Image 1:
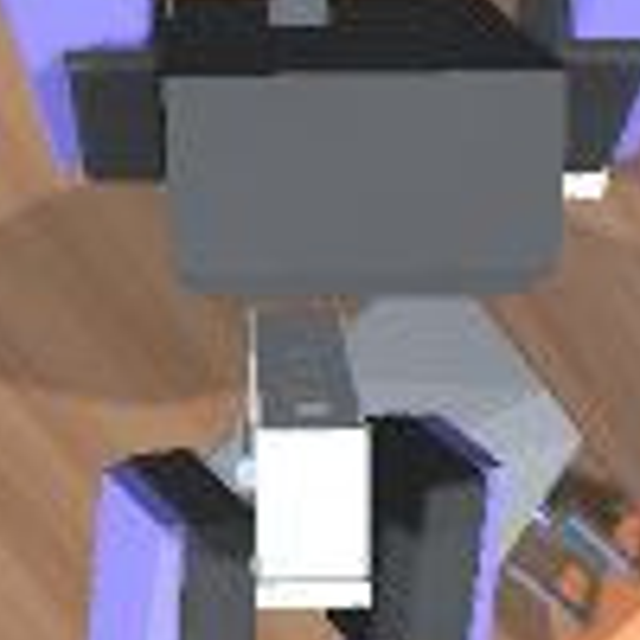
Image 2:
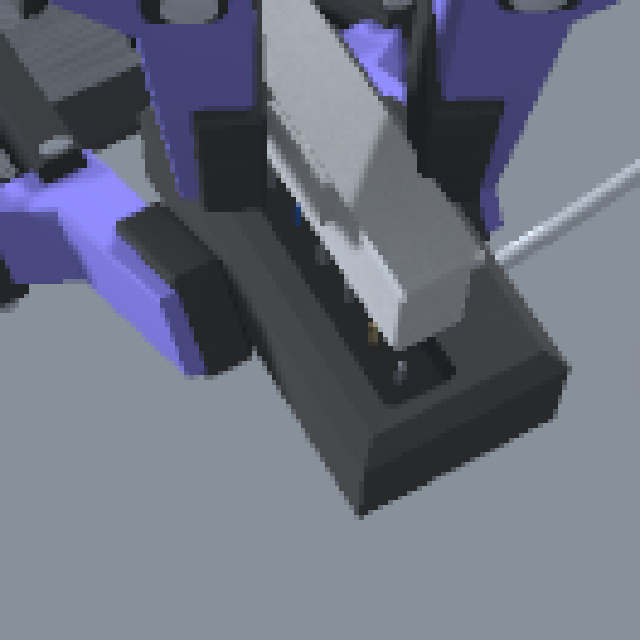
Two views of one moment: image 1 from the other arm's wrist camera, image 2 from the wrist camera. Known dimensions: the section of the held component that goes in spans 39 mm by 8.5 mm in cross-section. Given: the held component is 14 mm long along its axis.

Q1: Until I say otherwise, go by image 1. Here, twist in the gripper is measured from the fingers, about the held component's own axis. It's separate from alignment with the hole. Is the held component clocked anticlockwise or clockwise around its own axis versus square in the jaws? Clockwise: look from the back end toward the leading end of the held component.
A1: Anticlockwise
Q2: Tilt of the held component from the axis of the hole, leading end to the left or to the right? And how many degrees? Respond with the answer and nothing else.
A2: 0°
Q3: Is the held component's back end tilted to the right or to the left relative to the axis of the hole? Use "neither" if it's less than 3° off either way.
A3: neither
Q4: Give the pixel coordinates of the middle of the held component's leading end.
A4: [302, 363]
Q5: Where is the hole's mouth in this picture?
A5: [300, 222]
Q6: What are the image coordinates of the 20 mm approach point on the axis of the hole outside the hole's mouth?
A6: [302, 454]
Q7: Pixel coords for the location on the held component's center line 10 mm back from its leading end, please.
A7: [303, 476]
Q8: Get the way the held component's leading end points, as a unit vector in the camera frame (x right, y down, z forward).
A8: [-0.02, -0.93, -0.36]
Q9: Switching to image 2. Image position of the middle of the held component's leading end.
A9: [338, 197]
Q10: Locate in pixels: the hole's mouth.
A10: [336, 256]
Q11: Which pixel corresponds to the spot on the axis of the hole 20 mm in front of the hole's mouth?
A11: [341, 157]
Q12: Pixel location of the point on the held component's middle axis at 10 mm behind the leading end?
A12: [340, 144]
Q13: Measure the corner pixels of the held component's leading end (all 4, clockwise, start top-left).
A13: [218, 82], [285, 51], [464, 320], [394, 354]
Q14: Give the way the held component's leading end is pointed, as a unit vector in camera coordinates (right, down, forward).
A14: [-0.01, 0.36, 0.93]
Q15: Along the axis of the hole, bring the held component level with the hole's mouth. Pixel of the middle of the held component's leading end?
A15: [335, 254]
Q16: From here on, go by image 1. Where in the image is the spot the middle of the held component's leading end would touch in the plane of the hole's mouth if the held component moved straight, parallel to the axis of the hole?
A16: [301, 222]
